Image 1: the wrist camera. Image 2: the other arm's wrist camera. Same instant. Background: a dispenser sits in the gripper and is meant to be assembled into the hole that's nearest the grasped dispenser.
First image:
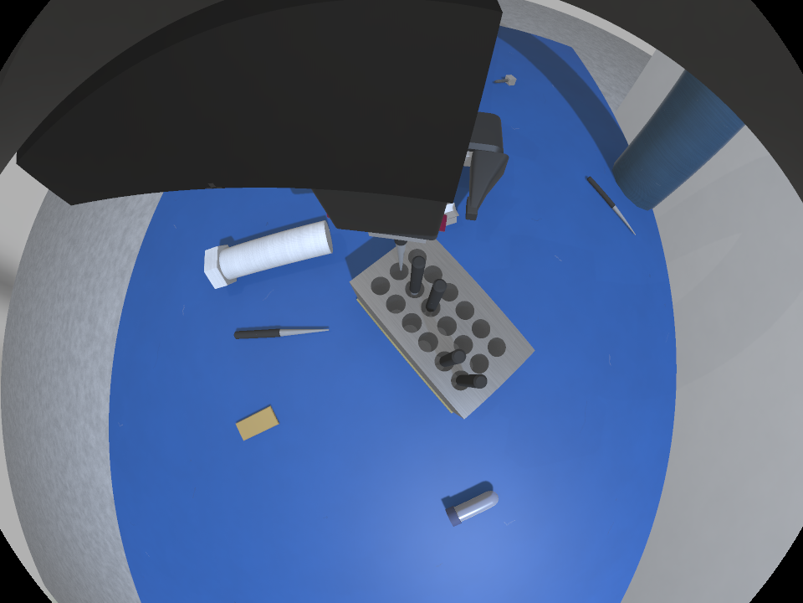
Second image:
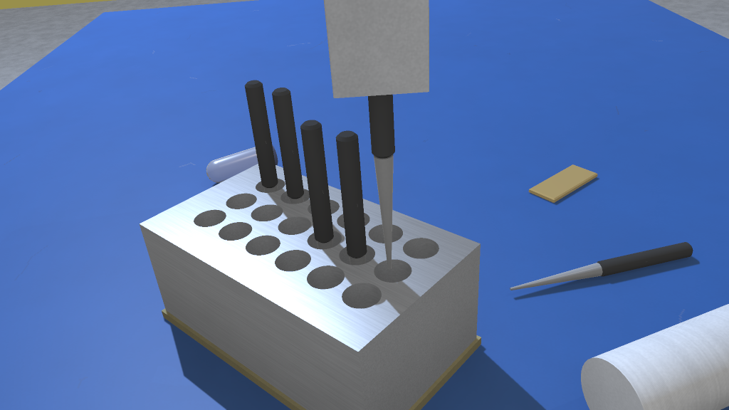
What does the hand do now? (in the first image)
It's lined up and straight, so slide it straight in.
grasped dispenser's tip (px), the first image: [400, 269]
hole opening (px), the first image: [399, 271]
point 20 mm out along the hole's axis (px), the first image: [399, 258]
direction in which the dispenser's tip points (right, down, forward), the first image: [0.00, 0.26, 0.97]
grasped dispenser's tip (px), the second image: [389, 268]
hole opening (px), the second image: [392, 270]
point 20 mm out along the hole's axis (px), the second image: [390, 217]
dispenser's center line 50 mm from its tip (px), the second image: [381, 121]
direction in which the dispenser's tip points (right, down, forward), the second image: [0.06, 0.85, 0.52]
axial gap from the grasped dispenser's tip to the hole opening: 1.3 mm
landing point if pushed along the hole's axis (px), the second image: [389, 271]
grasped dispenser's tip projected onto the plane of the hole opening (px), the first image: [400, 270]
